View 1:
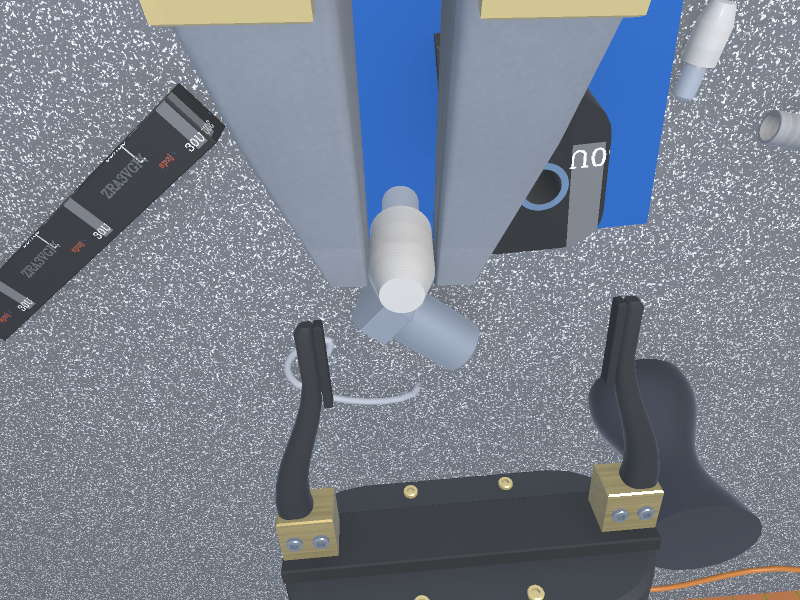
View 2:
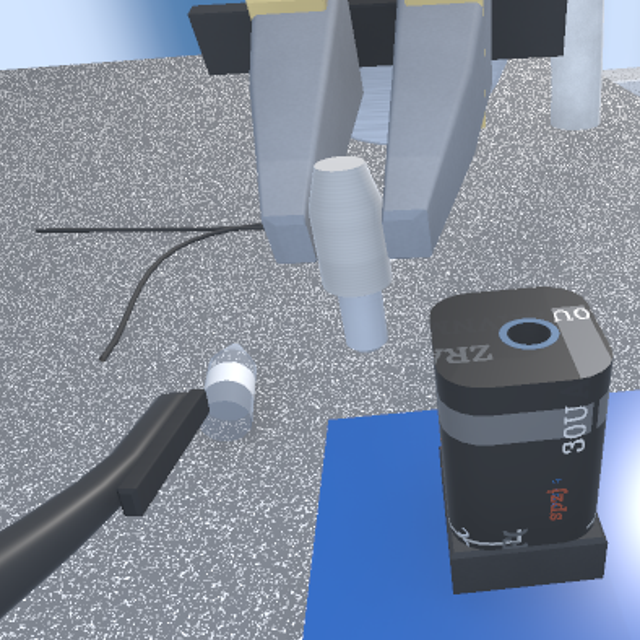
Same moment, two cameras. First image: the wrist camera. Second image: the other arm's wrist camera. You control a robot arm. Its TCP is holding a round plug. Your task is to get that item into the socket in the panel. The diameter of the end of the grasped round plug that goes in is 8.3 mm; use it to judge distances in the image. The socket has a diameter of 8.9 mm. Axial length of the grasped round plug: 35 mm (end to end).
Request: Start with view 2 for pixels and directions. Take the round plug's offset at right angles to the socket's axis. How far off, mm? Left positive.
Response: 32 mm
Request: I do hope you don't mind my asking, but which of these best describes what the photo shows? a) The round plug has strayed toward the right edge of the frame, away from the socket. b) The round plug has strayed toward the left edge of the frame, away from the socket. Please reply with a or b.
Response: b
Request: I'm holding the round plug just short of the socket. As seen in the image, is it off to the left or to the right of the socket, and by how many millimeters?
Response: To the left, 32 mm
